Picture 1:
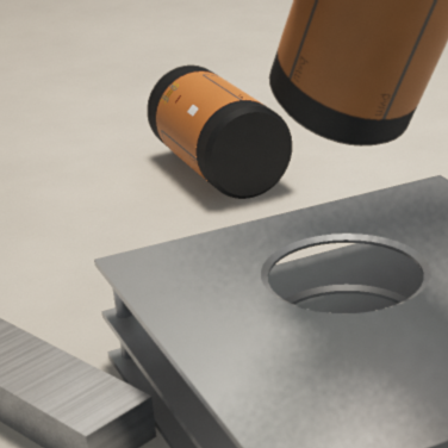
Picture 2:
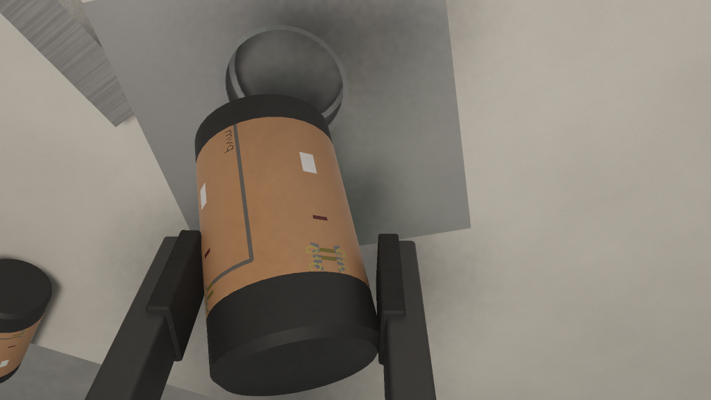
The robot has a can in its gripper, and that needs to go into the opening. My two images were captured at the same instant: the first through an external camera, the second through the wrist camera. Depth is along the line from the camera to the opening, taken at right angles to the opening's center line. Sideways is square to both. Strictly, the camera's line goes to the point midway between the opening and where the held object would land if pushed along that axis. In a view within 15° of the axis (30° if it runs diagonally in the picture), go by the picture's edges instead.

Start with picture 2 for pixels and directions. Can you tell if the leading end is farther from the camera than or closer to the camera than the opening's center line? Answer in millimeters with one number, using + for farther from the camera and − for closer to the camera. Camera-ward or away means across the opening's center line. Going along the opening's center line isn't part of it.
-4.6
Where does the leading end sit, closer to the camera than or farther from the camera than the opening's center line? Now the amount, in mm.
closer, 4.6 mm
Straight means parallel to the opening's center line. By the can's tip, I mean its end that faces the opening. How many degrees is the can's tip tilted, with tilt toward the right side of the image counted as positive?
-20°
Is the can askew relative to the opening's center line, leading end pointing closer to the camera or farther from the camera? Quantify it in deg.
closer, 16 degrees
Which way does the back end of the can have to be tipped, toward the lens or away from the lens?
Toward the lens
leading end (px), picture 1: (338,102)
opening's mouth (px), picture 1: (345,270)
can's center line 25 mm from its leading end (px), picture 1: (368,25)
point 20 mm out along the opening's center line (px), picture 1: (345,208)
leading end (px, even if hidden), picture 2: (263,138)
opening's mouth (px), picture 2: (284,90)
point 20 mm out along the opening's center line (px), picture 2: (277,111)
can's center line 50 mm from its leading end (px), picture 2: (287,285)
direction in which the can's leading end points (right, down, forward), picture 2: [-0.22, -0.81, 0.55]
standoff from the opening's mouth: 49.8 mm
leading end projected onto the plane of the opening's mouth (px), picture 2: (282,78)
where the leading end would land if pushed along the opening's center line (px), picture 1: (340,263)
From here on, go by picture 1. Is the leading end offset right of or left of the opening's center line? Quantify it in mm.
left, 1.6 mm
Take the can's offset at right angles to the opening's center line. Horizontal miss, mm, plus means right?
-1.6 mm
